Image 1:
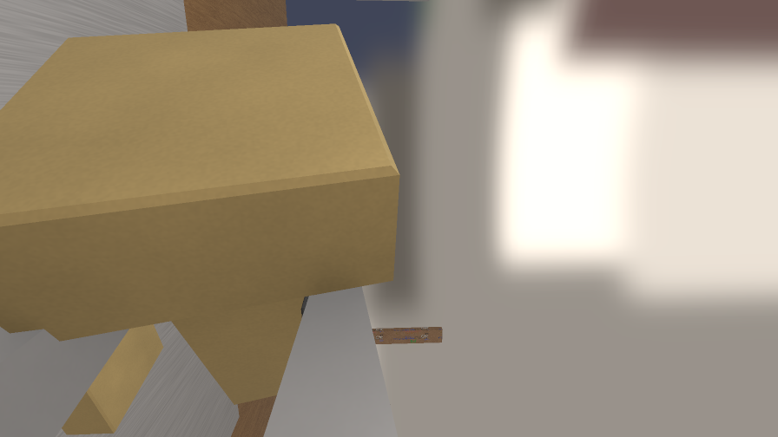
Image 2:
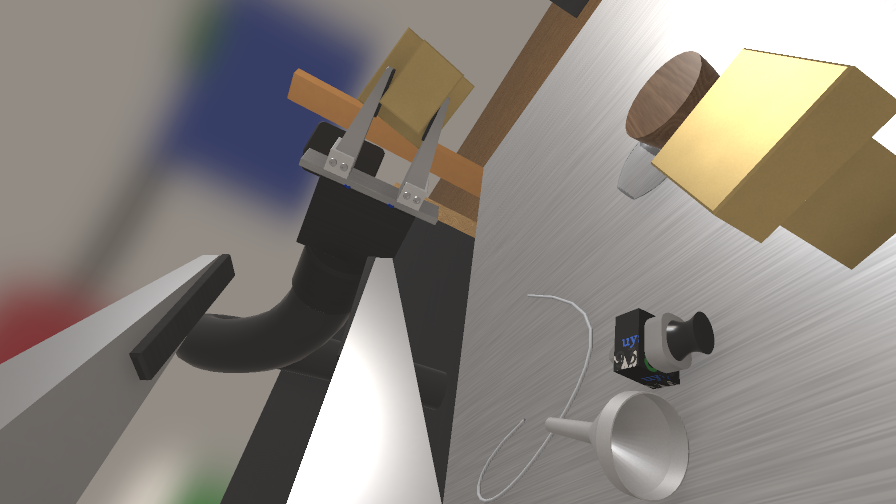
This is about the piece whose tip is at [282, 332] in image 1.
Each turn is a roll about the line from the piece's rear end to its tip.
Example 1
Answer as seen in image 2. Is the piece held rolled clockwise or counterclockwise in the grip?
Clockwise
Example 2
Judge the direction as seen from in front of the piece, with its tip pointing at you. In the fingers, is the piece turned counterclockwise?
No
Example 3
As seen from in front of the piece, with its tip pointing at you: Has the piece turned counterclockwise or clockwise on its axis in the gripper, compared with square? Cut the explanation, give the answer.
Clockwise
